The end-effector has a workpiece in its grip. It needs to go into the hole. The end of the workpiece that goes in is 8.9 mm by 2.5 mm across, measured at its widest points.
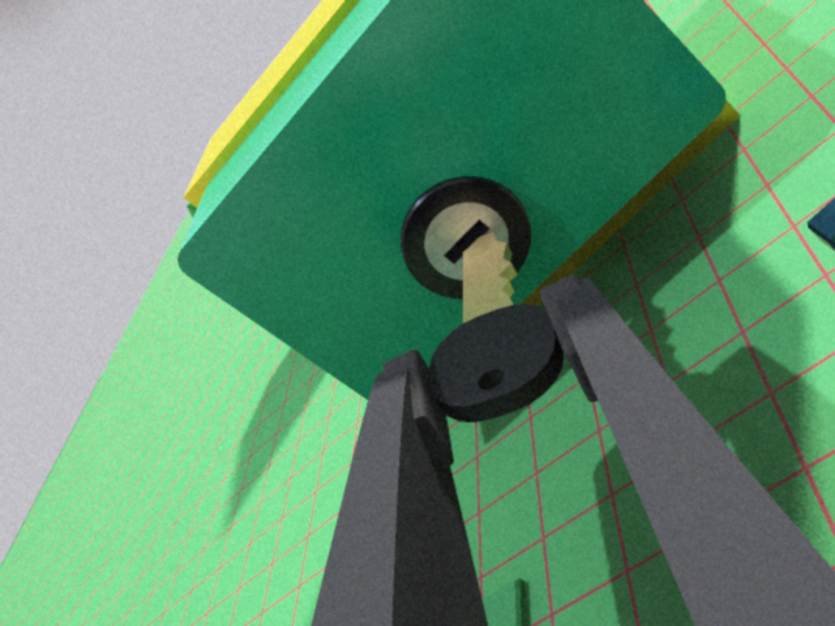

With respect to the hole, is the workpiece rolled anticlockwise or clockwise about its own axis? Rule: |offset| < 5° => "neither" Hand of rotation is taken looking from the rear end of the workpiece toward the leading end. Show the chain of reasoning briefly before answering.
Across its leading end, its midline runs from (482, 242) to (496, 237)
Matched to the hole, that would run from (483, 244) to (494, 235)
So it's rolled about 21° clockwise
Answer: Clockwise
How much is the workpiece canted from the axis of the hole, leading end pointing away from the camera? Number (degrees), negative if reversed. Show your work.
Leading end at (489, 239)
30 mm back along its center line: (494, 346)
If it were straight, that would be at (518, 324)
The difference has a component of 15.7 px further from the camera
At about 5.79 px/mm, that's 15.7 / 5.79 = 2.7 mm
Its rear end leans asin(2.7 / 30) = 5° that way, so its leading end points nearer to the camera
Answer: -5
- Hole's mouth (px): (466, 242)
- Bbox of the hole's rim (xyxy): [443, 218, 490, 264]
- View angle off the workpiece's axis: 32°
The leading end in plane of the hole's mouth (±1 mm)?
Yes
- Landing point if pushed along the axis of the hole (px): (488, 238)
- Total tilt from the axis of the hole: 10°
